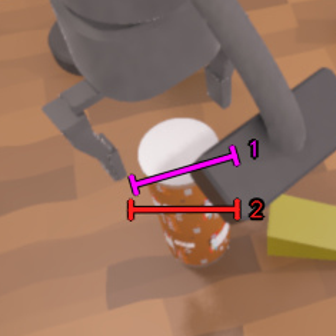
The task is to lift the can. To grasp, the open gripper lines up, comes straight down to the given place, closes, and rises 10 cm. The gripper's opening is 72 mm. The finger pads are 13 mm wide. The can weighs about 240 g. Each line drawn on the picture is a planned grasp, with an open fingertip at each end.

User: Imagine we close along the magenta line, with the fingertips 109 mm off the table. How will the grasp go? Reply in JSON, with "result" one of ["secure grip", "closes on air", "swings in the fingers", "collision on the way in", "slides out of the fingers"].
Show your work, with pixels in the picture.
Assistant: Open fingertips: (133, 185) and (234, 155)
Way in: clear.
The fingers overlap it by 25 mm from their tips.
Width at the pads: 52 mm
Once gripped, the pads press on it head-on.
Weight: about 240 g
Center of mass: (190, 200), 1 mm horizontally from the middle of where it's gripped
The pads can hold that.
Answer: {"result": "secure grip"}
